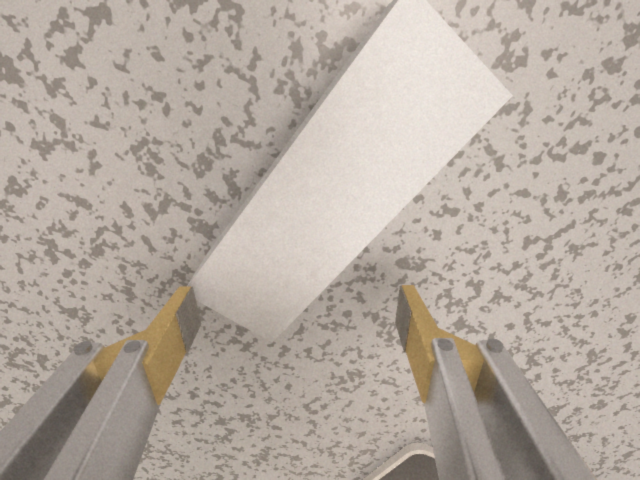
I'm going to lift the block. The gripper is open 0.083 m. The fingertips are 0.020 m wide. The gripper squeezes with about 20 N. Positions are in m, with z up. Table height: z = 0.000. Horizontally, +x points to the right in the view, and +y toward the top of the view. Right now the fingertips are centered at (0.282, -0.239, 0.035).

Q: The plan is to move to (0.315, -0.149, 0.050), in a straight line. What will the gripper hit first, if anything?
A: Nothing

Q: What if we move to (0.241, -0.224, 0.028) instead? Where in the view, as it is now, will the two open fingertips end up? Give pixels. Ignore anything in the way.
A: (97, 268) and (298, 266)
